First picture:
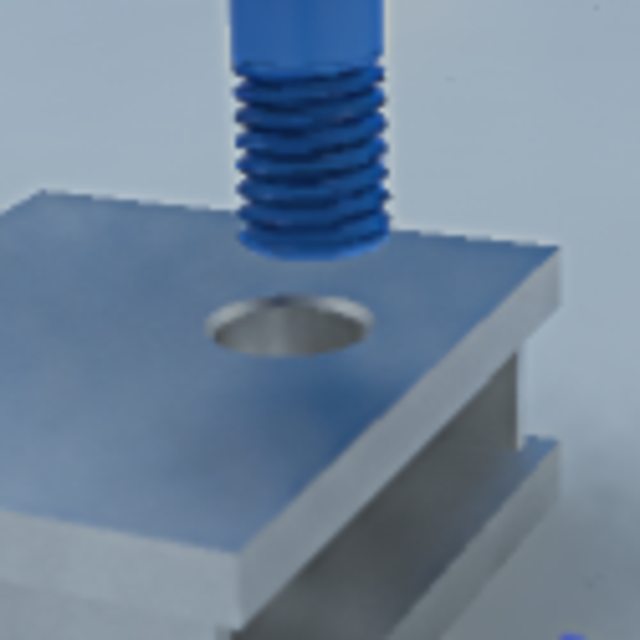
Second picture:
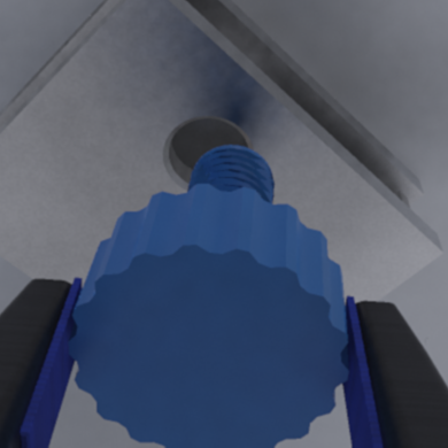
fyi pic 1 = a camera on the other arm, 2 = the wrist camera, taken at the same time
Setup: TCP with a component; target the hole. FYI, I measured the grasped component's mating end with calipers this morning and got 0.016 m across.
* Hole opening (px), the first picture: (289, 324)
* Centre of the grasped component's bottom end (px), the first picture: (314, 240)
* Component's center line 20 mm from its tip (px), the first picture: (307, 52)
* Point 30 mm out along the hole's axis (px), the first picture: (279, 53)
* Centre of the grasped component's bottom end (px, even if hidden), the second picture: (232, 180)
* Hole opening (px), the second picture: (208, 157)
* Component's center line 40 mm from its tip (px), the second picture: (213, 317)
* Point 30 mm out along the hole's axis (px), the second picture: (199, 243)
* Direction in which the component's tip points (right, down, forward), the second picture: [0.05, -0.49, 0.87]
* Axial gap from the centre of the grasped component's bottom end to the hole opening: 11.0 mm
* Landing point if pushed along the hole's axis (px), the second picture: (234, 151)
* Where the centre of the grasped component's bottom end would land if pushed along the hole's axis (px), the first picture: (318, 339)
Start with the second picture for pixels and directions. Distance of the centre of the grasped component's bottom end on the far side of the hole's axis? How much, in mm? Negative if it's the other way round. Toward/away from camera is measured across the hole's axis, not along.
-1.7
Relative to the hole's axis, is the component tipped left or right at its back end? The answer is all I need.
Left
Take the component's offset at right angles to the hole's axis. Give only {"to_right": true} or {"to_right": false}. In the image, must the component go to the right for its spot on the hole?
{"to_right": false}
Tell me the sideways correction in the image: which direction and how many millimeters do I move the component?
Left, 5.1 mm
